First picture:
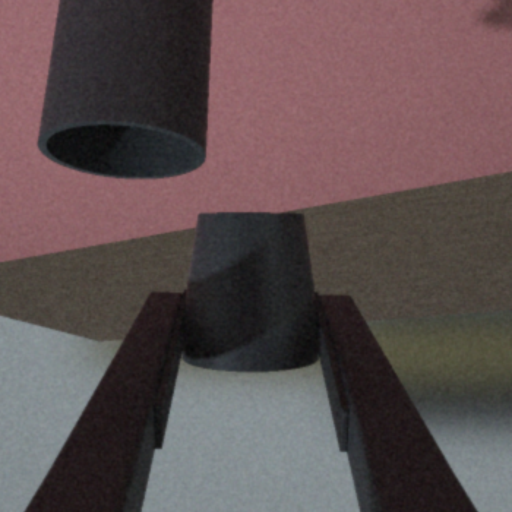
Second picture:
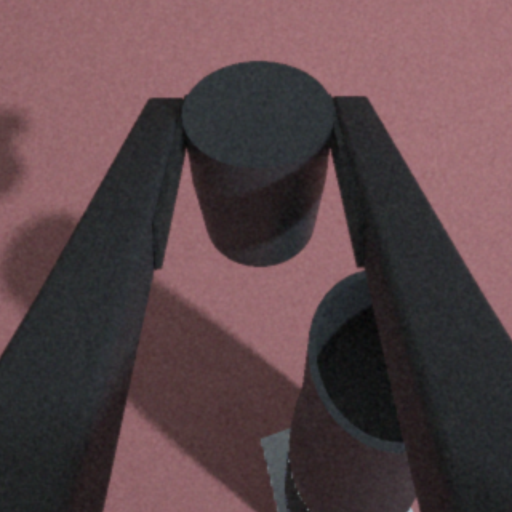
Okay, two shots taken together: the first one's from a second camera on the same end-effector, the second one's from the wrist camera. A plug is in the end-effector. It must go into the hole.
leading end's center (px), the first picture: (251, 213)
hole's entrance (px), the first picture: (123, 153)
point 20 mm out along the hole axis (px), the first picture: (111, 278)
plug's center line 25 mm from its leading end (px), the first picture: (250, 349)
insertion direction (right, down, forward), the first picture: [0.01, -0.93, 0.37]
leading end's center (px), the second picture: (260, 217)
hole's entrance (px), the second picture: (388, 352)
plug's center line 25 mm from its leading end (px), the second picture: (257, 115)
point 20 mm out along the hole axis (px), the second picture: (405, 305)
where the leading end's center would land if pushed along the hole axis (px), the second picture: (260, 227)
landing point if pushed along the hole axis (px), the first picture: (251, 193)
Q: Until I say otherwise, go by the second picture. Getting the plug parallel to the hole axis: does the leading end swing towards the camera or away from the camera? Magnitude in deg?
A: away, 13°
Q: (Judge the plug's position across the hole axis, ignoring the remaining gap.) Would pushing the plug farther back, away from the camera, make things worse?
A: Yes
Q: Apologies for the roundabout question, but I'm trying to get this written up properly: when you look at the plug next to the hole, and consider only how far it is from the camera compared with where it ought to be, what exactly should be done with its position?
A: Move it closer to the camera
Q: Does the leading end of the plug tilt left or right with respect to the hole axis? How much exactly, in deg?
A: right, 4°
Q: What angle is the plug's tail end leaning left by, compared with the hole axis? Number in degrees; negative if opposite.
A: 4
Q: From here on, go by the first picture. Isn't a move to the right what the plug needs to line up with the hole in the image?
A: No
